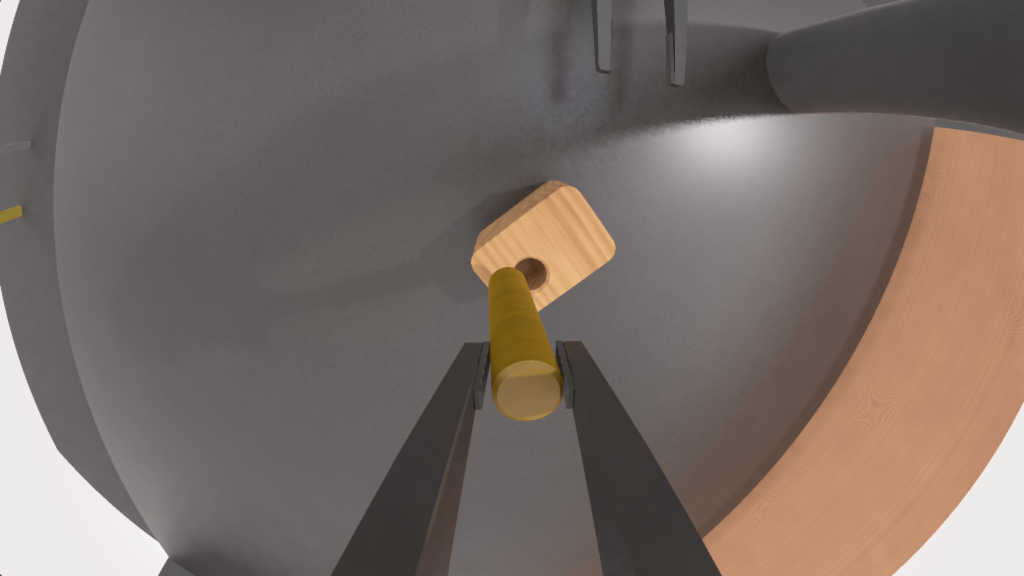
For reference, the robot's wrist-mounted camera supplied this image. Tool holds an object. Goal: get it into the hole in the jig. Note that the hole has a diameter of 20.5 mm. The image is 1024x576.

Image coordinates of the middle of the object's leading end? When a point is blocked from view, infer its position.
[507, 284]

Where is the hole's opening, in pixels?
[530, 275]

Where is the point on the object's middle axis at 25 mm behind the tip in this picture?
[510, 300]

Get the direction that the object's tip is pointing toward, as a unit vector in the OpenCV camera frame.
[-0.07, -0.30, 0.95]

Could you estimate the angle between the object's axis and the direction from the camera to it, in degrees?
17°

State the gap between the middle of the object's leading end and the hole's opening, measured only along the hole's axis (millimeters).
22.7 mm

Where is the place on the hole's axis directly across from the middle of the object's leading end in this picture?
[533, 288]

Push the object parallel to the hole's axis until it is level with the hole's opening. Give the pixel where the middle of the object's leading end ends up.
[506, 271]

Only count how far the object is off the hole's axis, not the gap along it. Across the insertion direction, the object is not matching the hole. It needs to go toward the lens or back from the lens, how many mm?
Back from the lens, 4.3 mm.

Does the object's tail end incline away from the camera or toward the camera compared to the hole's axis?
toward

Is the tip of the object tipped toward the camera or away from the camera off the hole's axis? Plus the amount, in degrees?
away, 2°
